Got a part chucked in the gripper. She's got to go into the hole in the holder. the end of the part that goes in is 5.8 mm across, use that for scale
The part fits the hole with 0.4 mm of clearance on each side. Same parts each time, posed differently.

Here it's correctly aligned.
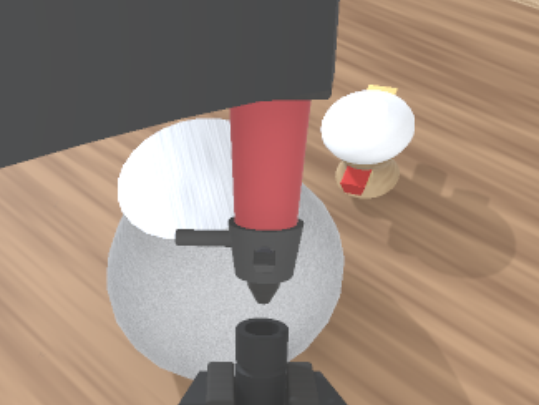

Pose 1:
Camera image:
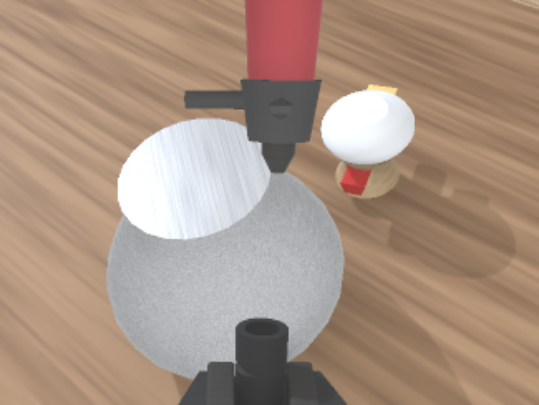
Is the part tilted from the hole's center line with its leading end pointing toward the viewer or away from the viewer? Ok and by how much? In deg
Toward, 2°
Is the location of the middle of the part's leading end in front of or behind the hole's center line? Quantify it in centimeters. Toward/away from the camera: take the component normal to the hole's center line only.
Behind, 0.21 cm
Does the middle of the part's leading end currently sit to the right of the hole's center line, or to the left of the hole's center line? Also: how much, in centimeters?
Right, 0.17 cm

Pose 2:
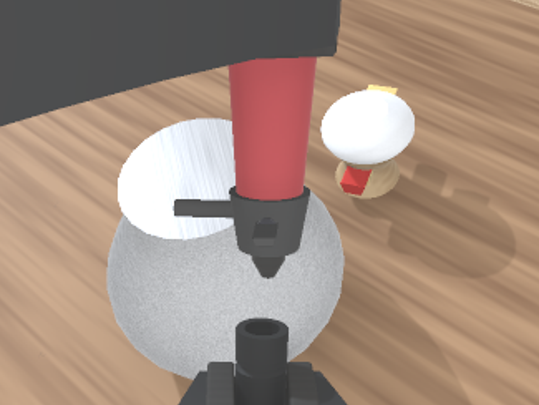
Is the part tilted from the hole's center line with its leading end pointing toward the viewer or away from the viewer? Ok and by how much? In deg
Away, 3°
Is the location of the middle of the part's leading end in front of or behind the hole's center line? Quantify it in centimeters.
In front, 0.40 cm
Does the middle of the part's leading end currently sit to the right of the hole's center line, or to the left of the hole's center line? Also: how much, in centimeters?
Right, 0.07 cm

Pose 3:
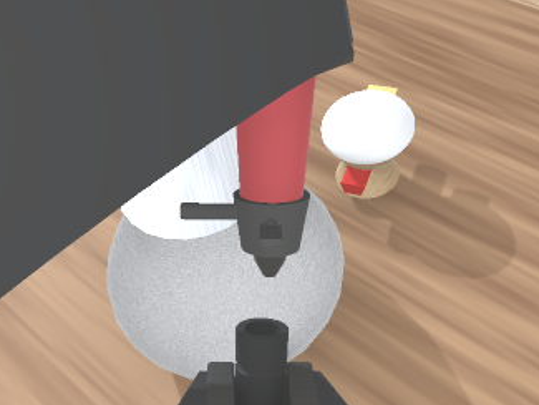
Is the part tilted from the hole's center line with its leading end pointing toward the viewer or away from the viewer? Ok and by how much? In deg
Away, 3°
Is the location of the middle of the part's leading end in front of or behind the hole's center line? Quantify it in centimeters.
Behind, 0.12 cm
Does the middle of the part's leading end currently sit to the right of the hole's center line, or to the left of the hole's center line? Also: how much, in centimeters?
Right, 0.10 cm
